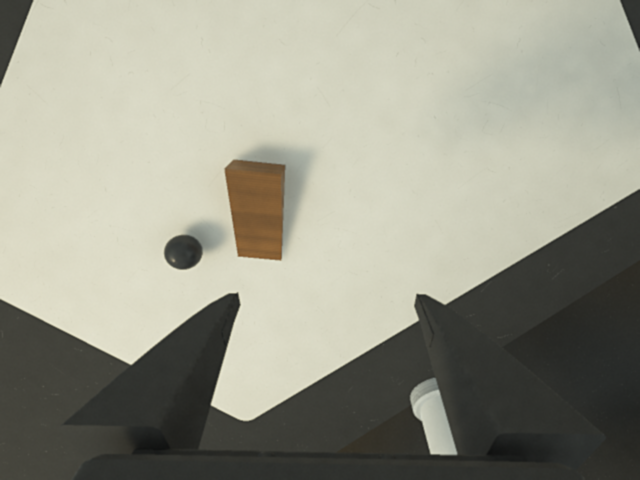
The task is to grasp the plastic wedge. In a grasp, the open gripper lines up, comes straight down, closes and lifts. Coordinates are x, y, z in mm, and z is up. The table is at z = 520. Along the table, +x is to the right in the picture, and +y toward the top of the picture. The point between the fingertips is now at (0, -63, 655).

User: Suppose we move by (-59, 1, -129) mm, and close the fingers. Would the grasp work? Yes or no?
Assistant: Yes
